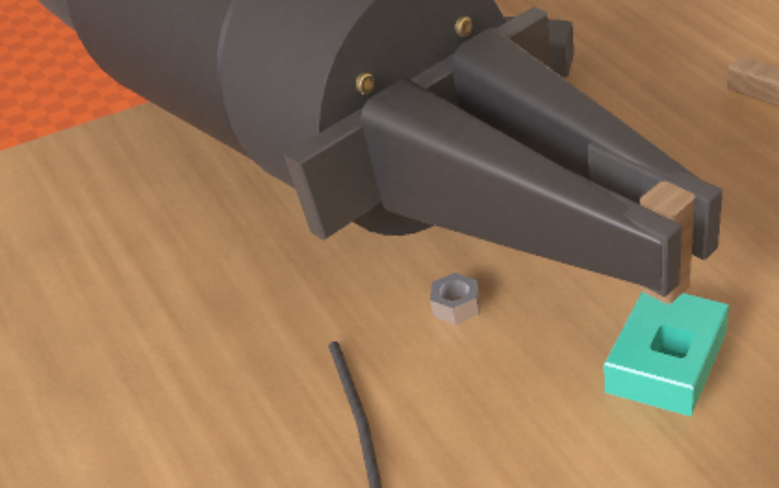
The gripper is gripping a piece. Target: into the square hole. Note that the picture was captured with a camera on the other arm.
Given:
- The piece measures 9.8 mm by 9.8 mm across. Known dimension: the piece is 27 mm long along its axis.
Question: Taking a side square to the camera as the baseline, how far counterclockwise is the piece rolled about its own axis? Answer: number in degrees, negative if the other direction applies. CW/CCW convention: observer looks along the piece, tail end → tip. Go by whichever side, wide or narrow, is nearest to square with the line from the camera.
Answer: -35
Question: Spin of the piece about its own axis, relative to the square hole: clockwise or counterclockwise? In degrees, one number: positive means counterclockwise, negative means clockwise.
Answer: -17
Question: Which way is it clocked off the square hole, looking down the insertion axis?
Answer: Clockwise
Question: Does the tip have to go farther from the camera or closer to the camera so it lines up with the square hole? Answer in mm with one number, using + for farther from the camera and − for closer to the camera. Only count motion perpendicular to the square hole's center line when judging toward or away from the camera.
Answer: -0.8
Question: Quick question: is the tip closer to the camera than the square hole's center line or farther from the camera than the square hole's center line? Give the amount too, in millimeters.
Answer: 0.8 mm farther
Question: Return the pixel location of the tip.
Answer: (665, 286)
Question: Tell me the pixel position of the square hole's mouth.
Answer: (672, 341)
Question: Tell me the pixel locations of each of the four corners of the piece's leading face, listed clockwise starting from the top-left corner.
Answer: (637, 288), (661, 267), (692, 283), (669, 305)
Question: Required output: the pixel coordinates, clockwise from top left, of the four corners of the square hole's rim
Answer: (660, 323), (696, 333), (684, 359), (648, 349)
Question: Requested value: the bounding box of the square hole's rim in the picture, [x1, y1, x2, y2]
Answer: [648, 323, 696, 359]
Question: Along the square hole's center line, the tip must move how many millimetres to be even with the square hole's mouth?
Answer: 18.9 mm
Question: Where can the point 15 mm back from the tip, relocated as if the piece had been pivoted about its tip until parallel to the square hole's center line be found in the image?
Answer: (666, 239)
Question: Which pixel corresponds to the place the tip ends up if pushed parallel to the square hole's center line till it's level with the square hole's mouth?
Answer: (663, 338)
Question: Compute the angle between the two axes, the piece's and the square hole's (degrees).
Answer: 0
